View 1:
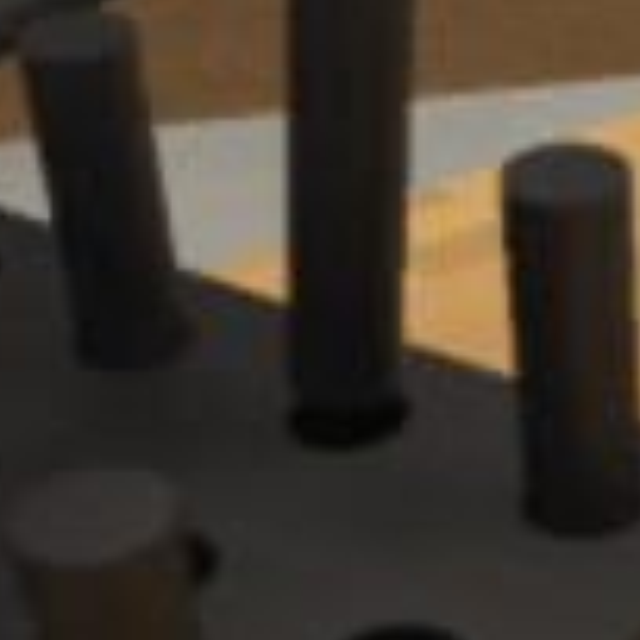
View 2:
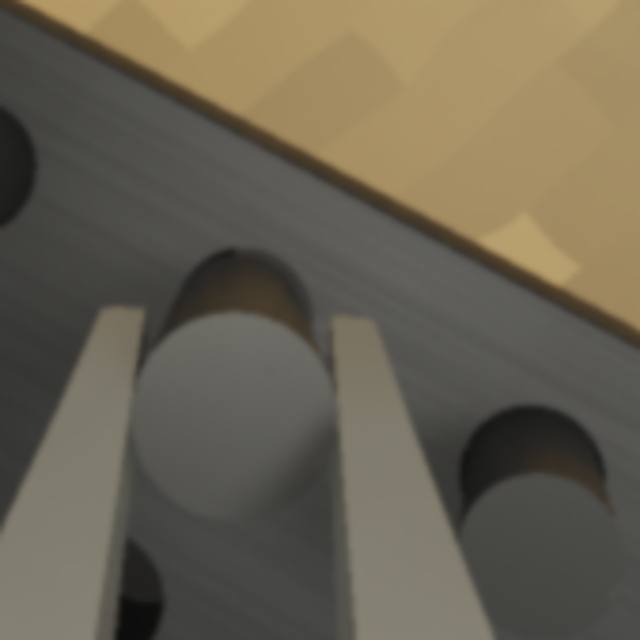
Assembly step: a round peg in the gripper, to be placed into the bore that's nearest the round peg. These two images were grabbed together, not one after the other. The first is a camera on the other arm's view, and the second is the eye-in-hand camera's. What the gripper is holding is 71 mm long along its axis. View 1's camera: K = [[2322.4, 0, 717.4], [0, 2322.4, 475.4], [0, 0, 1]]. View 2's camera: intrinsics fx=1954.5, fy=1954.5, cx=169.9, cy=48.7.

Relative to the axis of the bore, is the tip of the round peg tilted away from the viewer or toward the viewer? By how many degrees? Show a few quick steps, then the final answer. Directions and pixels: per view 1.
If it were straight, the round peg would be seen about 58° from end-on
It's seen about 56° from end-on
Its back end leans 58 - 56 = 2° toward the viewer, so its tip points away from the viewer
Answer: 2 degrees away
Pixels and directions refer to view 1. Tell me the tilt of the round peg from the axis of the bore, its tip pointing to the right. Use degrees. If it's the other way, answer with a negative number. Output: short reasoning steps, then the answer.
Tip at (343, 376)
30 mm back along its center line: (347, 141)
If it were straight, that would be at (312, 138)
The difference has a component of 35.0 px to the right
At about 9.54 px/mm, that's 35.0 / 9.54 = 3.7 mm
Its back end leans asin(3.7 / 30) = 7° that way, so its tip points to the left
Answer: -7
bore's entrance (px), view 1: (347, 416)
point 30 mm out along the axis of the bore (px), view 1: (317, 183)
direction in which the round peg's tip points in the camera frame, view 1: [-0.11, 0.81, 0.58]
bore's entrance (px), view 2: (243, 317)
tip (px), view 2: (237, 321)
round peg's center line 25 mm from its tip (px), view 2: (236, 345)
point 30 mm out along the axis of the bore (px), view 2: (199, 345)
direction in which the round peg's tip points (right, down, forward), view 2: [0.04, 0.05, 1.00]
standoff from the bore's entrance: 5.4 mm
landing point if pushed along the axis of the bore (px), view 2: (244, 316)
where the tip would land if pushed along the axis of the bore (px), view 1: (348, 415)
